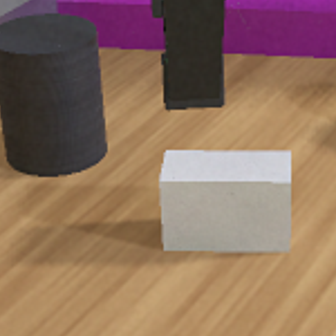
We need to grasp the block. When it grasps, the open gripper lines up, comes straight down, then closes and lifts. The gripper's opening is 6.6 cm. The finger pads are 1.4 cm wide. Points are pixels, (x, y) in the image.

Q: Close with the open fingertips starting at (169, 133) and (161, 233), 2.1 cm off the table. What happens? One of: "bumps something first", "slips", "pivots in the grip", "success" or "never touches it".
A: success
